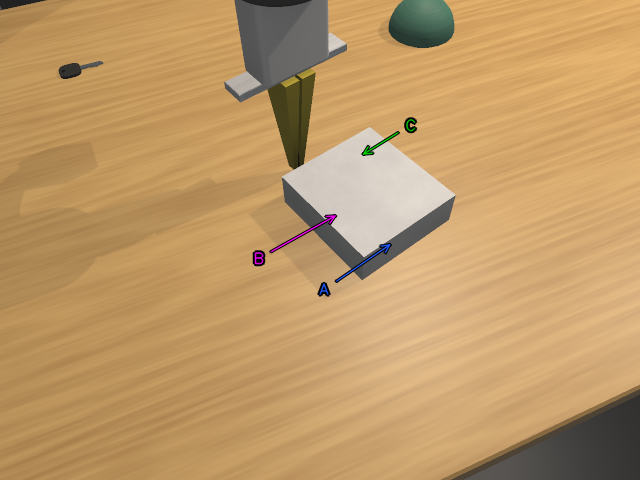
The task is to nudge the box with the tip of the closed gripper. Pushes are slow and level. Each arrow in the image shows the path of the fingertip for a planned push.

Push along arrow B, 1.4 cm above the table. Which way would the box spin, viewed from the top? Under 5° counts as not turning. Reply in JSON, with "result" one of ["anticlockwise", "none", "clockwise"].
{"result": "none"}
